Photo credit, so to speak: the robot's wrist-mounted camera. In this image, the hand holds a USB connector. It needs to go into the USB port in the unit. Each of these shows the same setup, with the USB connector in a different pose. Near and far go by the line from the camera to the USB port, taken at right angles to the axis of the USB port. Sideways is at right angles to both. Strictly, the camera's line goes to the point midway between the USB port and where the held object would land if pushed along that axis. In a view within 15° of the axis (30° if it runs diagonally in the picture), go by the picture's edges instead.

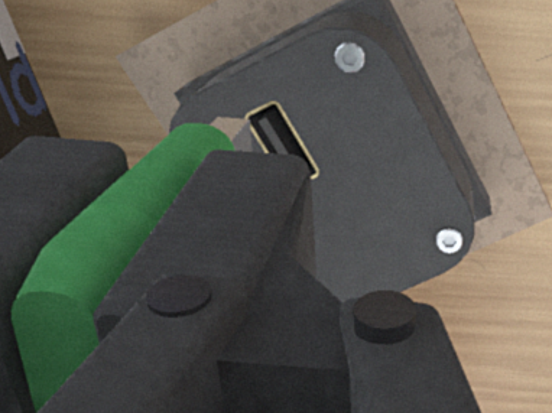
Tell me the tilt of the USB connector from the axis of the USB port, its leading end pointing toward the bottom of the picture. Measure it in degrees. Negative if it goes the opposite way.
-3
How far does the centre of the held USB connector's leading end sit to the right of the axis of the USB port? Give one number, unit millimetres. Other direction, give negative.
-3
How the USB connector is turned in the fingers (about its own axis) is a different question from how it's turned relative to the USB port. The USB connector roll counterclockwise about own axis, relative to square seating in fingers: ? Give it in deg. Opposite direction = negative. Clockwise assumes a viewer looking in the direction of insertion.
0
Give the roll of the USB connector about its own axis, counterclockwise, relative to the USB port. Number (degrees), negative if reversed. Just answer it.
-30
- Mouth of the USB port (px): (282, 145)
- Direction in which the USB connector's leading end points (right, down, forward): [0.05, -0.48, 0.88]

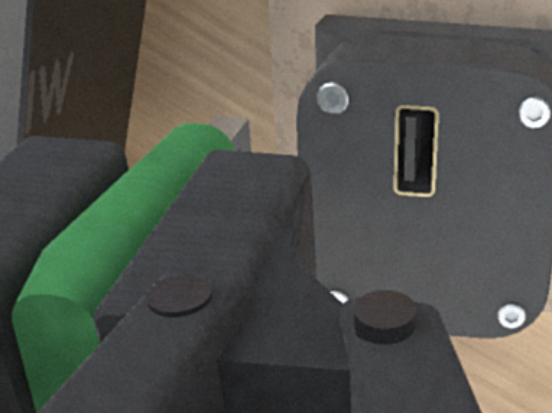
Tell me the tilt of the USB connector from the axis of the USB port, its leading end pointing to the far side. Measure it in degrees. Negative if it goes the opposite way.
-1
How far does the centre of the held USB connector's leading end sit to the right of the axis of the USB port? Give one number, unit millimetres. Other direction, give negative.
-21
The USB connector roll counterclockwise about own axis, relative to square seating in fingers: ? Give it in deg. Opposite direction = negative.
0
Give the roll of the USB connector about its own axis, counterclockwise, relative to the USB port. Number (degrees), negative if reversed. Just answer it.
0
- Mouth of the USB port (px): (415, 152)
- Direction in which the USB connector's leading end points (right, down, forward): [0.05, -0.49, 0.87]

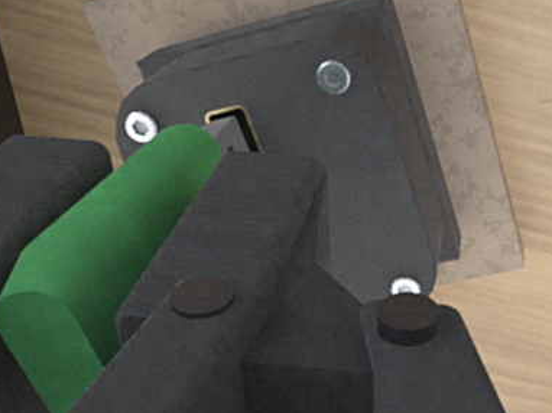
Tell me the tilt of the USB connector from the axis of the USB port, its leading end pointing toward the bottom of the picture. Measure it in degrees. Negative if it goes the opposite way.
0
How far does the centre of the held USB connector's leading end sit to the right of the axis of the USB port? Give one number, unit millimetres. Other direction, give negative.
0
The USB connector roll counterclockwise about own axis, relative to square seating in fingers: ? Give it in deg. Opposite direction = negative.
18
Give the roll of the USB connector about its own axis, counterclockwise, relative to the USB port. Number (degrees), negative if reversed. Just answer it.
0
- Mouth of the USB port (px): (242, 154)
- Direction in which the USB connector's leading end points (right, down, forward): [0.05, -0.48, 0.88]

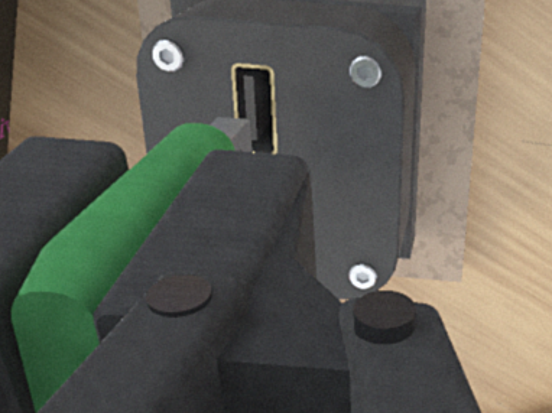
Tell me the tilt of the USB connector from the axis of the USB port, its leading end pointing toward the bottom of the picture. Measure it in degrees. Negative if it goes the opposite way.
0
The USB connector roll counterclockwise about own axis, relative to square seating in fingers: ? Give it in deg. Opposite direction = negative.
0
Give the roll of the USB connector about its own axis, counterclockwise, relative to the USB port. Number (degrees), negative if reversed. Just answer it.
0
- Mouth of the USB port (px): (254, 110)
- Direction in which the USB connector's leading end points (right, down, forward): [0.05, -0.48, 0.88]

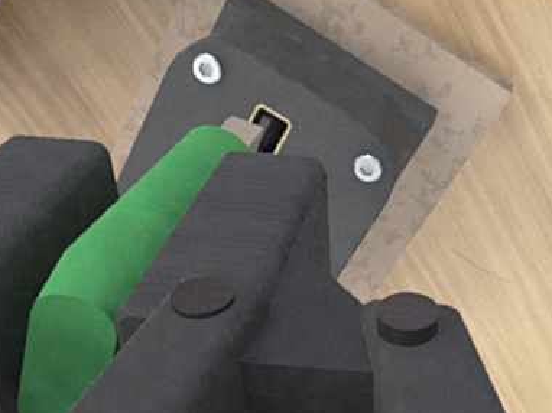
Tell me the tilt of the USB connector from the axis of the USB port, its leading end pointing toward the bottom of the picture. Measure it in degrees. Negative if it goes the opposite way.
-2
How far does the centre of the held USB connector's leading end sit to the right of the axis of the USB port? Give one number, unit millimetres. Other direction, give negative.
3
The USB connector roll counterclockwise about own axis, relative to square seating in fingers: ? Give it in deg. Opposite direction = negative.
-18
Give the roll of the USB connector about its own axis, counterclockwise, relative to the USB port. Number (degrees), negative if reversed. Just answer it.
11
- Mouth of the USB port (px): (257, 147)
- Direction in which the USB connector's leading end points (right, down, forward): [0.05, -0.48, 0.88]

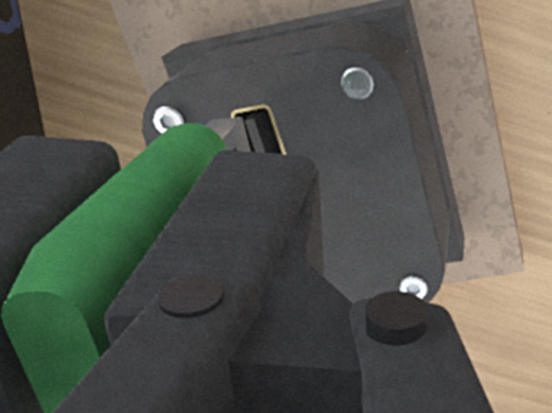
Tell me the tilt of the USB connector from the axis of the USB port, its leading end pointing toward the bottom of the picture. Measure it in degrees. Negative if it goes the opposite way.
0
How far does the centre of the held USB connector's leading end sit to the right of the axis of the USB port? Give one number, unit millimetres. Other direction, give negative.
-2
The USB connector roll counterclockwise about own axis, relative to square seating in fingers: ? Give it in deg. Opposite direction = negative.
10
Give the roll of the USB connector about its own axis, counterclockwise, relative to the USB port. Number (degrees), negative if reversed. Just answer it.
-6
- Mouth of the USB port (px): (264, 151)
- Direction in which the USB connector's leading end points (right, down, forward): [0.05, -0.48, 0.88]

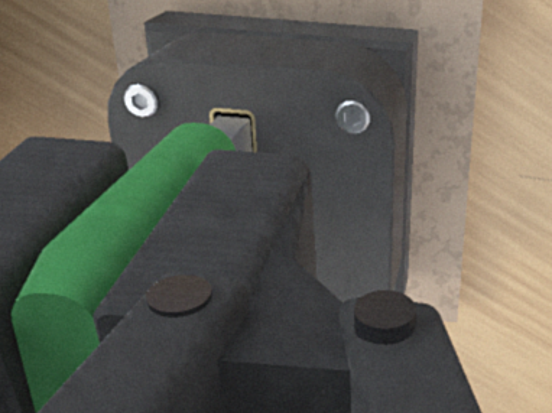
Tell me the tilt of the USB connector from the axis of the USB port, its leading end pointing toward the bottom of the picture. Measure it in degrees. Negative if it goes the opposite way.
0
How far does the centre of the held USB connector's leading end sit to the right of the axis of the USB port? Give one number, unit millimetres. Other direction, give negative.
0
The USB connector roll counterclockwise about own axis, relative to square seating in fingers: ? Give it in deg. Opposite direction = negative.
0
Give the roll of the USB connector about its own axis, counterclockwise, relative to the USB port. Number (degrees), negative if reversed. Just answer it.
0
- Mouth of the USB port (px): (235, 157)
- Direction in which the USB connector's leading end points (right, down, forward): [0.05, -0.48, 0.87]

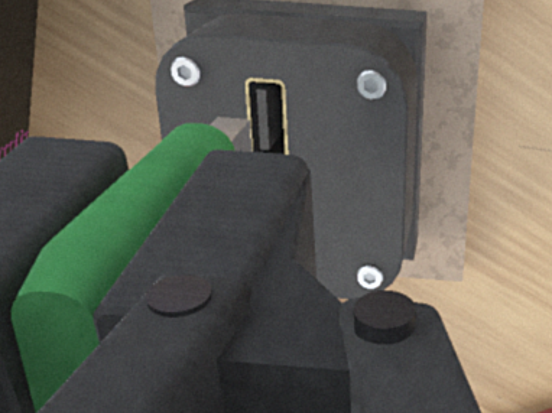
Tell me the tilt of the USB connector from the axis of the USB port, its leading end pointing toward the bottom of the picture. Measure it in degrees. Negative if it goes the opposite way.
0
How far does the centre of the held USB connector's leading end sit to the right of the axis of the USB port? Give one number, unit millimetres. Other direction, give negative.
0
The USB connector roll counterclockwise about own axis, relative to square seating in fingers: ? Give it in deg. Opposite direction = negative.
0
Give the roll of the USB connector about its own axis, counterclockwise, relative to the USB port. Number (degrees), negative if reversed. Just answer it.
0
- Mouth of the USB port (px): (267, 122)
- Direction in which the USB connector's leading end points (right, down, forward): [0.05, -0.48, 0.88]
